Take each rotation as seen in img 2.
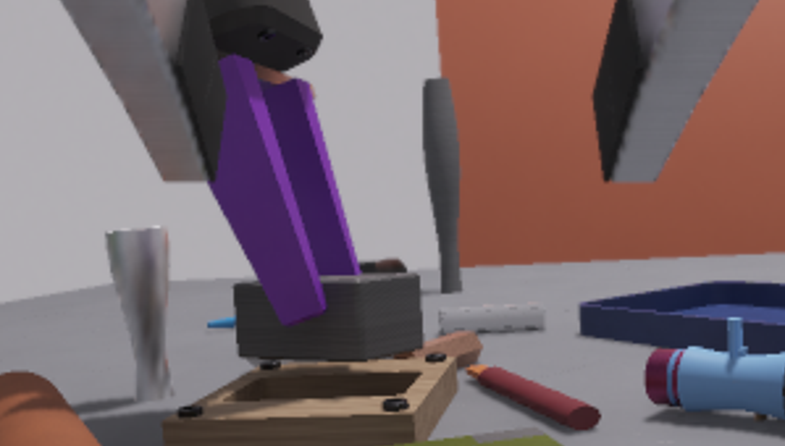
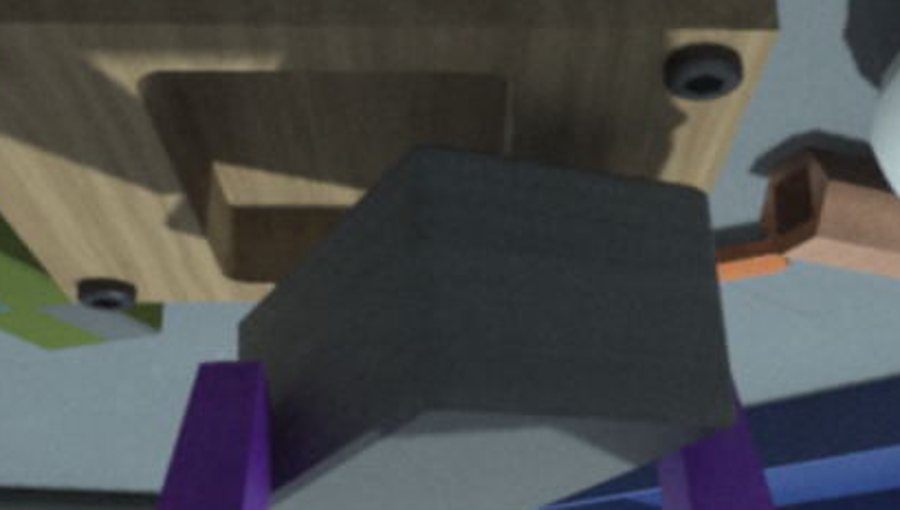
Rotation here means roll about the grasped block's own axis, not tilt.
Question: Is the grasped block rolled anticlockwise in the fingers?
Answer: no
